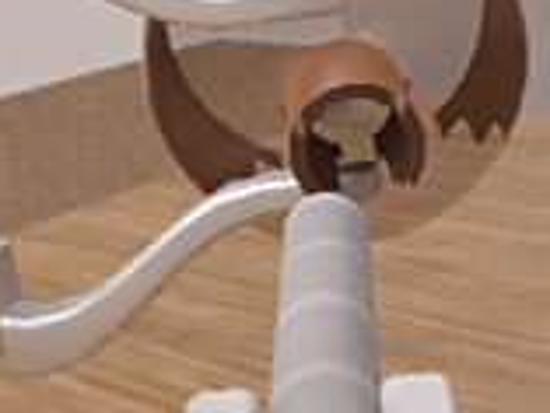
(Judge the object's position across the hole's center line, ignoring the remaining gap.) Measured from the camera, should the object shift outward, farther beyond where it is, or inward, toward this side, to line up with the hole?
Inward
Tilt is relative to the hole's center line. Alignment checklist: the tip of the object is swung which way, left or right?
right
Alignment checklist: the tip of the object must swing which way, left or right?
left
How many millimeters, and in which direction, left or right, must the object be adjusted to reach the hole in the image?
5 mm, right
